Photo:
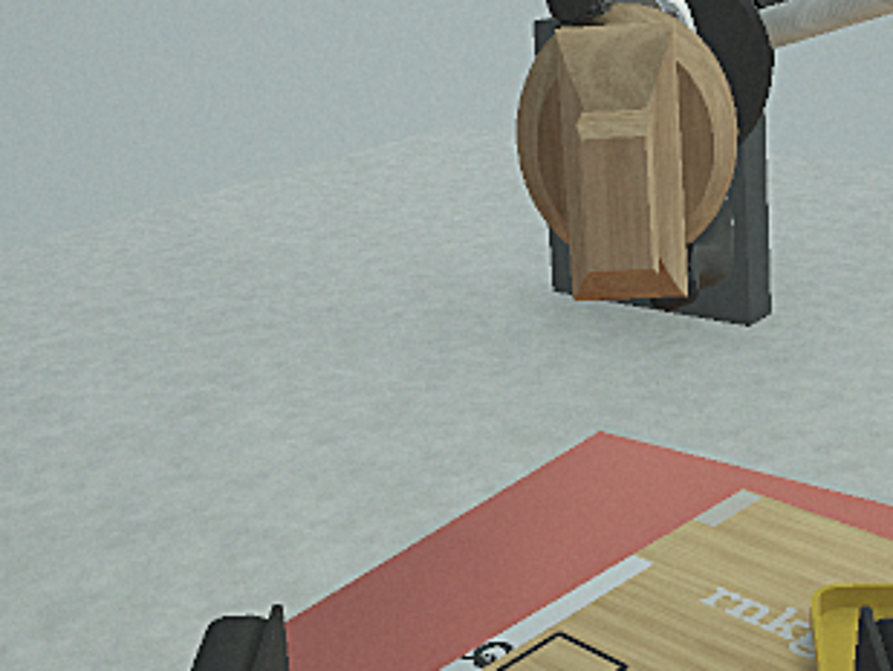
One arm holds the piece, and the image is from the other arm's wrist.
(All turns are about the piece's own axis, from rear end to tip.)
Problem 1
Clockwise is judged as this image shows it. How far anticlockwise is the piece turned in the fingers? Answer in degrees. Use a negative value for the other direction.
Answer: -16

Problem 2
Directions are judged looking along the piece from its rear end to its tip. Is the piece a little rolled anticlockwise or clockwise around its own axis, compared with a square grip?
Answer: Anticlockwise

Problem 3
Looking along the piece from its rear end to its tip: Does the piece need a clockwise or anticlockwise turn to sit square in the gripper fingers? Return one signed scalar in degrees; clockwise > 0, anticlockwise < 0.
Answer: +16

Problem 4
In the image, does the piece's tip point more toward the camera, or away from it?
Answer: Toward
